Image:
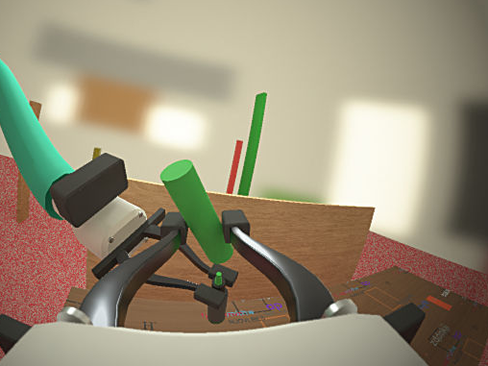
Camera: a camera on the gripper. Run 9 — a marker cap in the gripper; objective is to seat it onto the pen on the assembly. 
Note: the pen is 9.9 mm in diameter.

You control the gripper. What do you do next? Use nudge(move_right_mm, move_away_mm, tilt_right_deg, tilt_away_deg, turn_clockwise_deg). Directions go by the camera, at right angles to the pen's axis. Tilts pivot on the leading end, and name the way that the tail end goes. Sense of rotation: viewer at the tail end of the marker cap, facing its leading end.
nudge(-0.5, 5.9, 19, 1, 0)
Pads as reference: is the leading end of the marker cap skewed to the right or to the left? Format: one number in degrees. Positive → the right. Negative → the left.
19
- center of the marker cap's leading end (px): [220, 253]
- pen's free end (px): [218, 273]
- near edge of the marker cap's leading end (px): [220, 264]
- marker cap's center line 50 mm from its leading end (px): [181, 180]
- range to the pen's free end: 15.2 cm
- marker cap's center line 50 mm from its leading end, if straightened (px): [223, 173]
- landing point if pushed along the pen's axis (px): [219, 281]
